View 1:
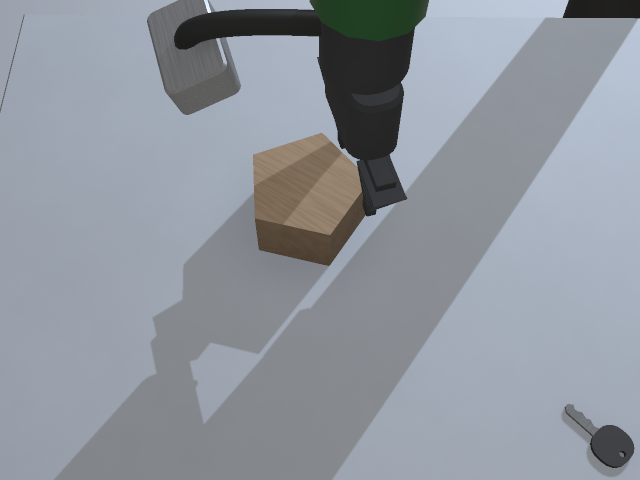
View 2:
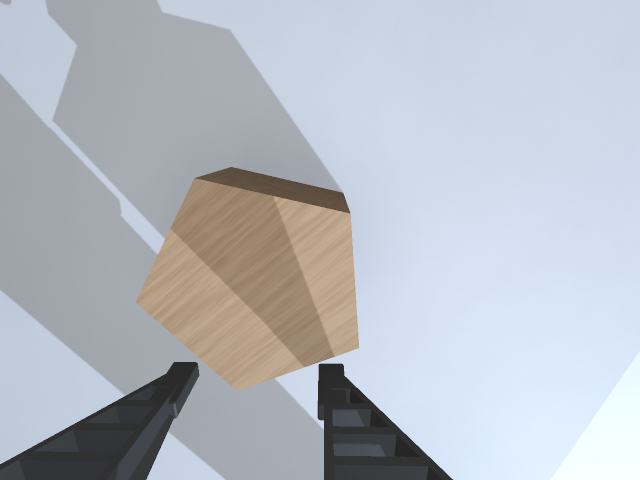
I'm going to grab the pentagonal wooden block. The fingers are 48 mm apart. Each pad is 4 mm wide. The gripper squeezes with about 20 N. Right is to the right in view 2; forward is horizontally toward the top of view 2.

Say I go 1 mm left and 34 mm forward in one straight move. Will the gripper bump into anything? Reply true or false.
true
